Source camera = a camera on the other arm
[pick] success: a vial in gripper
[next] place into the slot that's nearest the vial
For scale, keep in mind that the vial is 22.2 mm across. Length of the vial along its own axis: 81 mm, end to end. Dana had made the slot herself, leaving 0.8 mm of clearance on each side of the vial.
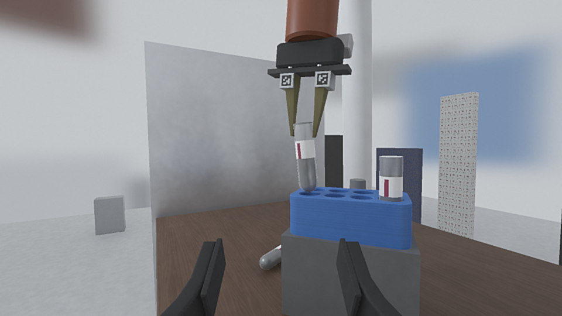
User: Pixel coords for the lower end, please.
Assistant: [309, 192]

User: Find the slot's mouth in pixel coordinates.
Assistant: [309, 193]

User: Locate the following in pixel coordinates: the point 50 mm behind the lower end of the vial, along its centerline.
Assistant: [305, 149]

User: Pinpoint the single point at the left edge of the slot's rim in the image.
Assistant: [299, 193]

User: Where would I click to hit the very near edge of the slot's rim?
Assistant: [309, 195]

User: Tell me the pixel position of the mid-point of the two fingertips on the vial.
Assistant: [303, 137]

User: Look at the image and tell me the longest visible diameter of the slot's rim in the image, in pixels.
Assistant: 20 px

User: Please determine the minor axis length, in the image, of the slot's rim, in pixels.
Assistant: 4 px

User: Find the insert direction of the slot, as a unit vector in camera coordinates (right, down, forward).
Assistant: [0.01, 1.00, 0.06]

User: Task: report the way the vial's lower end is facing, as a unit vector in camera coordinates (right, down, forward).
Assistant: [0.10, 0.99, 0.03]

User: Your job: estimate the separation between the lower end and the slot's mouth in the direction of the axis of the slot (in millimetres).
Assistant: 1.8 mm

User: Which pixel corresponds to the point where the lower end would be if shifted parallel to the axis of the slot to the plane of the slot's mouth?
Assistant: [309, 193]

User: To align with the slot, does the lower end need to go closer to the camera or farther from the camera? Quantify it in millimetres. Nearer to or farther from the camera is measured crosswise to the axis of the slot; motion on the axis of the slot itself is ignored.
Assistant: Can't tell exactly from this view: somewhere between 10.0 mm closer and 14.0 mm farther. A closer look or another angle would help.

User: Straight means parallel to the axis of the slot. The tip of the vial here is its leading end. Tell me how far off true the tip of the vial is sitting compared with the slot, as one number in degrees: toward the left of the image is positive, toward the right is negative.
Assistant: -5°

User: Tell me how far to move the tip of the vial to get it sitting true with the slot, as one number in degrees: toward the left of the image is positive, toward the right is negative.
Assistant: 5°
